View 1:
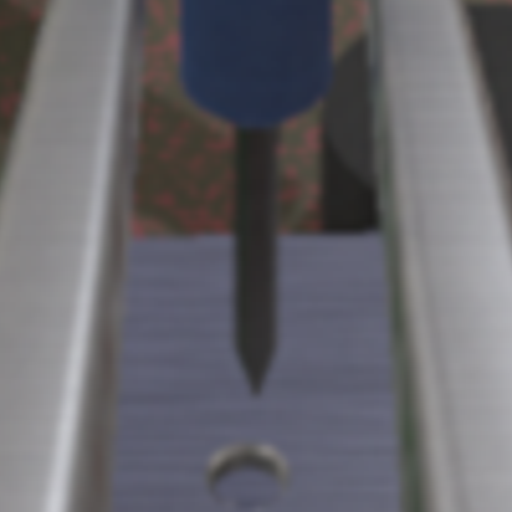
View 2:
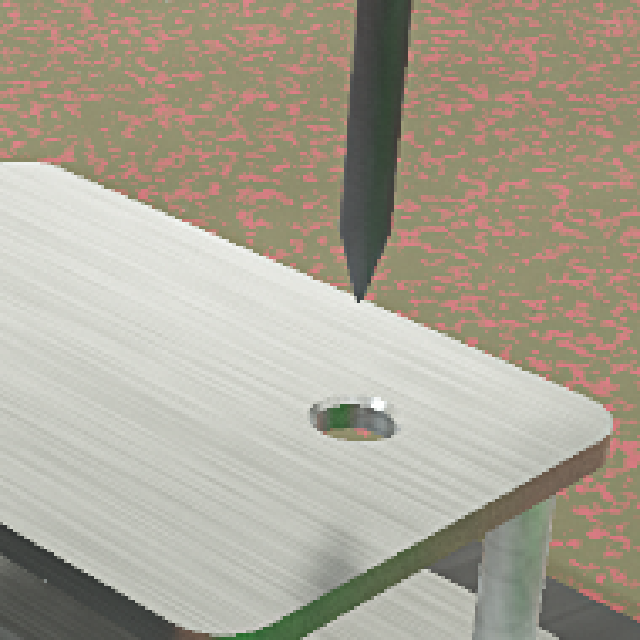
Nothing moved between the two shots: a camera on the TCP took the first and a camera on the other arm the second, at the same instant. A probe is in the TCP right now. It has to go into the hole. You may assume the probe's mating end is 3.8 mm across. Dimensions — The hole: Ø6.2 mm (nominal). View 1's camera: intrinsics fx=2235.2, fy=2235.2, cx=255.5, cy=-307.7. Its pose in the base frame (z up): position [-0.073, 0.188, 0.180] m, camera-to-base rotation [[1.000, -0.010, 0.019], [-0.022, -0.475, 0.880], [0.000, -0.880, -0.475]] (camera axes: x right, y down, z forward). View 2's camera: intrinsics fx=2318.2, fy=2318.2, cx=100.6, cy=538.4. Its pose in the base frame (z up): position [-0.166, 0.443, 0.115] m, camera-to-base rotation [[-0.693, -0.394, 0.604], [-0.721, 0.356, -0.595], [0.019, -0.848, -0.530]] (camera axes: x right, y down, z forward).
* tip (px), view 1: (256, 393)
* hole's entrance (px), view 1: (248, 475)
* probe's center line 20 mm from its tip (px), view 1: (256, 207)
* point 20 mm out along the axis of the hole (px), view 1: (247, 298)
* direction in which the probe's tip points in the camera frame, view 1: [0.00, 0.88, 0.47]
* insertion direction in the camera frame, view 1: [0.00, 0.88, 0.47]
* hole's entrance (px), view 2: (355, 418)
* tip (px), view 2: (358, 300)
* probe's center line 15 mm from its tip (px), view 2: (375, 104)
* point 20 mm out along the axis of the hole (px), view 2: (378, 167)
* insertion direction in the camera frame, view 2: [-0.02, 0.85, 0.53]
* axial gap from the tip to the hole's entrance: 9 mm
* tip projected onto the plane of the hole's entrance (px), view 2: (348, 414)
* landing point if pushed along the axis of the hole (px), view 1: (256, 475)

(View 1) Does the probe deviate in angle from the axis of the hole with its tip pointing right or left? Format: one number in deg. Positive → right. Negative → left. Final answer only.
0

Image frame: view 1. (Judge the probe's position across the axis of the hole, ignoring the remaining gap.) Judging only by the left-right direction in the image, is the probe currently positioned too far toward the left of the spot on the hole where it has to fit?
No

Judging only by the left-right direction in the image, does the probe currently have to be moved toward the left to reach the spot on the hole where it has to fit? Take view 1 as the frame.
Yes
